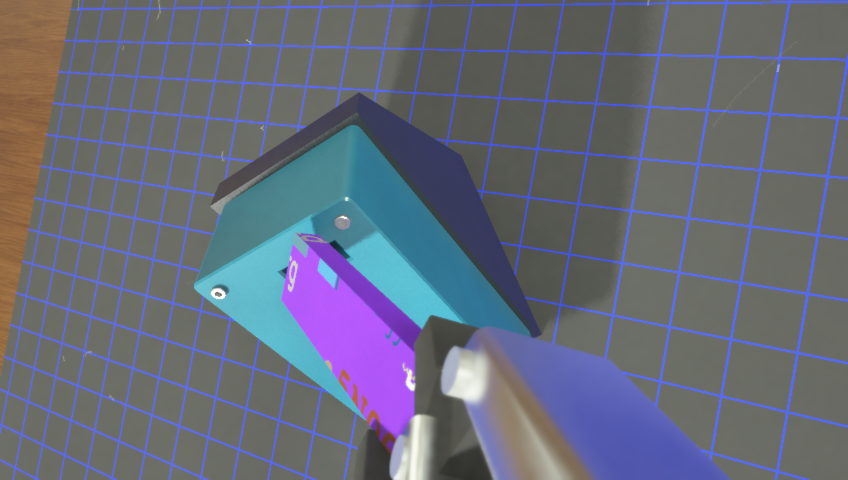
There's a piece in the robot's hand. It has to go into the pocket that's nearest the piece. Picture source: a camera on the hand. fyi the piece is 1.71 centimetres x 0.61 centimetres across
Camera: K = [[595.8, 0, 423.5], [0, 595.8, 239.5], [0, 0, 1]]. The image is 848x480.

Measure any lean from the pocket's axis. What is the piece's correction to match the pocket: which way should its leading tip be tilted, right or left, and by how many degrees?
Right, 21 degrees
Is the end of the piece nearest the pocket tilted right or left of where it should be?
left
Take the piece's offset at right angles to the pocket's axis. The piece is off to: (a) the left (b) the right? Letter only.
a
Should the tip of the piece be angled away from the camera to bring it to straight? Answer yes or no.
no
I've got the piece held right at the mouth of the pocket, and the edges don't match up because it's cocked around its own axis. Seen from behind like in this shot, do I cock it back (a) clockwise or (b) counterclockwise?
a
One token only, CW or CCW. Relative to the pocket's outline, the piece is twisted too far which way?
CCW
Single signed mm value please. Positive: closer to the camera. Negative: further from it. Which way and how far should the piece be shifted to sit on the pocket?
-5.6
